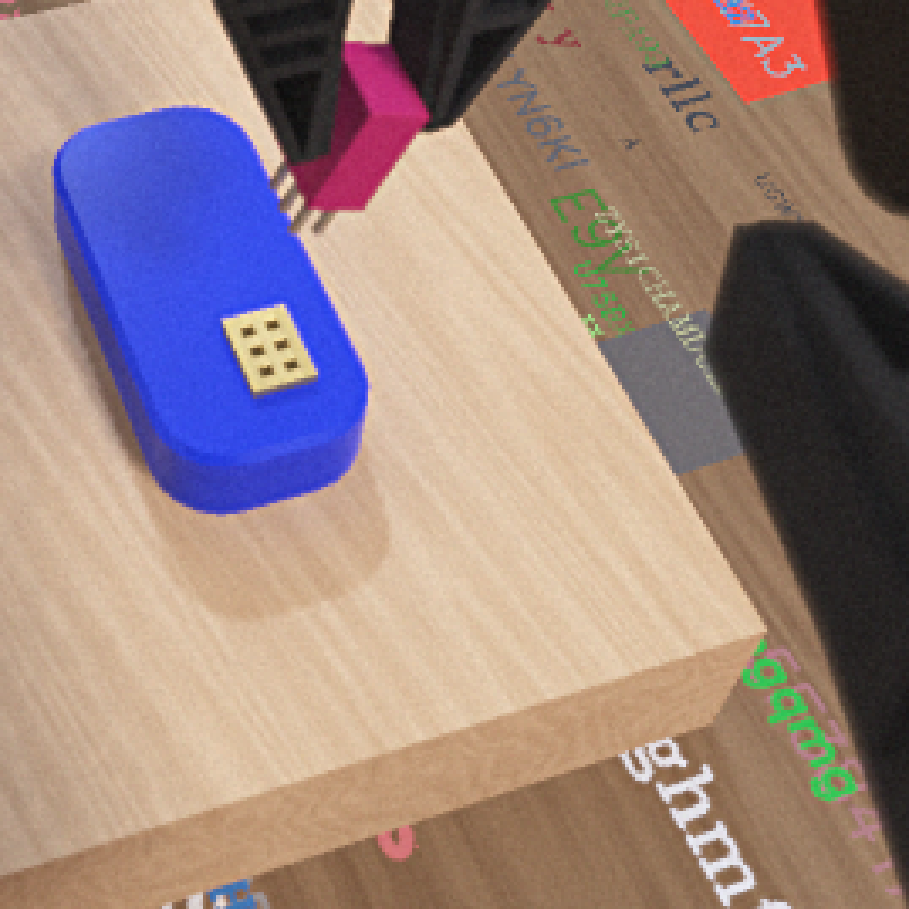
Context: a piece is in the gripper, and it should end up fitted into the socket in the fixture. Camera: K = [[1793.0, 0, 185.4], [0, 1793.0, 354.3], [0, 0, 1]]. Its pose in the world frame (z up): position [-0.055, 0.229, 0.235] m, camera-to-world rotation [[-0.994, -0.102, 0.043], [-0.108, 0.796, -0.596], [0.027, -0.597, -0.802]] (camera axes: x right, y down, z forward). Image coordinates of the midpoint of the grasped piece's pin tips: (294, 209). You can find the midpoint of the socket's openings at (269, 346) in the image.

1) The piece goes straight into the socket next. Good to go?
Not yet. Tilt the piece's back end 21° left and 5° towards the camera, pivoting on its bottom. Move the piece 1.3 mm left and 0.7 mm towards the camera. Then push it straight in.
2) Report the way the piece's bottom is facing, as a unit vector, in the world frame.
[0.36, 0.09, -0.93]
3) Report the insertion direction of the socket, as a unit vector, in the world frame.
[0.00, 0.00, -1.00]
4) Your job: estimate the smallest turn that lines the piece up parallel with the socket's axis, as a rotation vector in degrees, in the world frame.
[-5, 21, 0]
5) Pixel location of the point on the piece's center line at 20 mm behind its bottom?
(369, 96)
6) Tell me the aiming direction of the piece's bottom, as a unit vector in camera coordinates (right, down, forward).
[-0.39, 0.59, 0.71]
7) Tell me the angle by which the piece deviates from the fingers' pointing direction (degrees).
21°
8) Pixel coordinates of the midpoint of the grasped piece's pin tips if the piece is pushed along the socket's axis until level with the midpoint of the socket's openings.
(279, 343)
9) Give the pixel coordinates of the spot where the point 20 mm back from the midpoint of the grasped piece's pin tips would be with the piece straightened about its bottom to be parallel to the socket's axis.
(307, 92)
